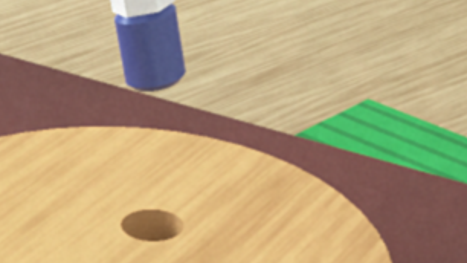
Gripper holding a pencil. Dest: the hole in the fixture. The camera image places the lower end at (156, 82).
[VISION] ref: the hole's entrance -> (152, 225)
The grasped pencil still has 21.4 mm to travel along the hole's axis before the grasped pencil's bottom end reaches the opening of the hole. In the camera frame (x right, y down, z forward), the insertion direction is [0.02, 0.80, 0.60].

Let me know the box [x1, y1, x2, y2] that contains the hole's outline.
[120, 209, 183, 241]

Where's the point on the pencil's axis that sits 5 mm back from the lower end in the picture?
(151, 50)

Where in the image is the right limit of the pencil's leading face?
(180, 78)

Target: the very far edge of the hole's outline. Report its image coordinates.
(152, 209)

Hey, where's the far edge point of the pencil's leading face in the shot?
(157, 74)

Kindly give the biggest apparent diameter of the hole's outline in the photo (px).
63

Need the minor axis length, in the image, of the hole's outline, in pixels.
32

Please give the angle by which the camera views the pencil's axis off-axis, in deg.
71

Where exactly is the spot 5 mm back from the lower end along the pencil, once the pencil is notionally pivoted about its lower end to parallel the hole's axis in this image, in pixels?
(157, 50)

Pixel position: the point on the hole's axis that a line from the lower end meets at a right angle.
(156, 96)

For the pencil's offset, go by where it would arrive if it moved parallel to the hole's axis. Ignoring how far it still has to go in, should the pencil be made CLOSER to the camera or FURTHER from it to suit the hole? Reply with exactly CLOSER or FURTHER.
CLOSER

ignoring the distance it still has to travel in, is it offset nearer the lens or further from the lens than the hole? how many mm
further from the lens, 5 mm

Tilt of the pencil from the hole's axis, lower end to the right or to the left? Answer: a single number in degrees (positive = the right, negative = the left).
11

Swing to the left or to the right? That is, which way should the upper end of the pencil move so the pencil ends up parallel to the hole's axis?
right
